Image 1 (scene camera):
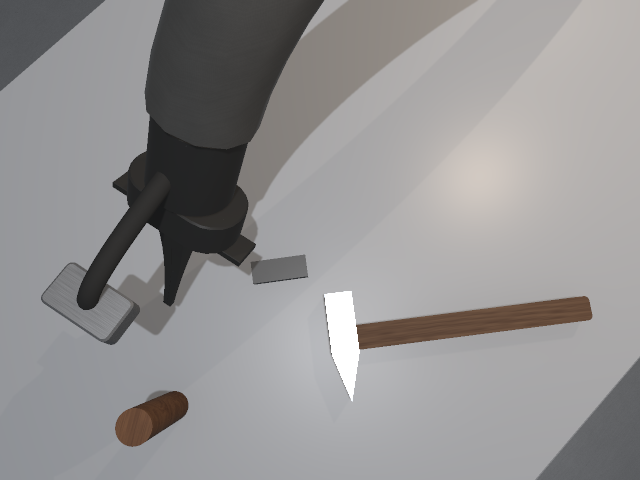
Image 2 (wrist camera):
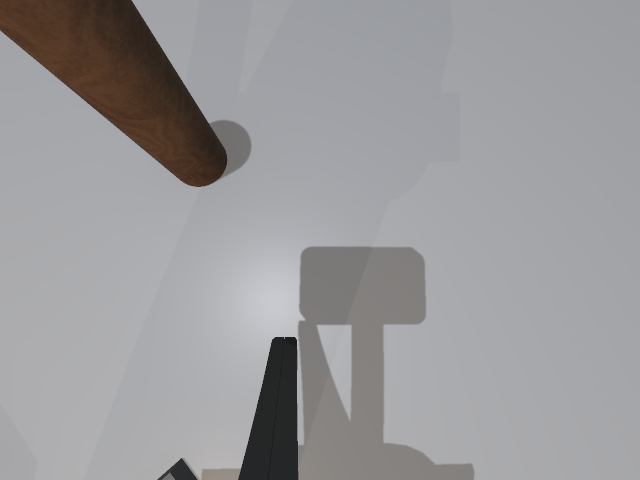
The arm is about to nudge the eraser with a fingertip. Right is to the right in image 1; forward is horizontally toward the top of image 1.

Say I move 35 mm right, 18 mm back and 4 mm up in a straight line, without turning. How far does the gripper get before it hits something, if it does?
All the way
